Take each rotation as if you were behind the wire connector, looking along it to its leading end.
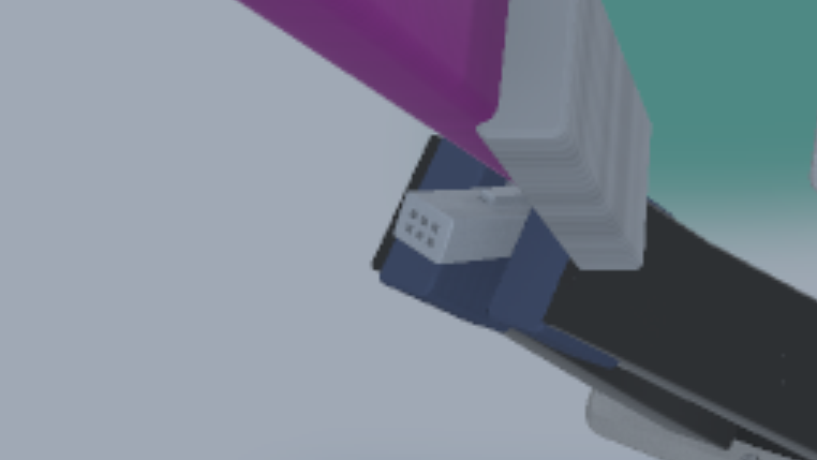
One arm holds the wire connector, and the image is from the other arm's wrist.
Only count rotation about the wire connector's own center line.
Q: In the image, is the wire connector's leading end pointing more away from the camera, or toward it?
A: toward
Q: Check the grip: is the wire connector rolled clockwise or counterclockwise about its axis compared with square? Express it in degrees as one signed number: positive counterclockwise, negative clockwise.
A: 14
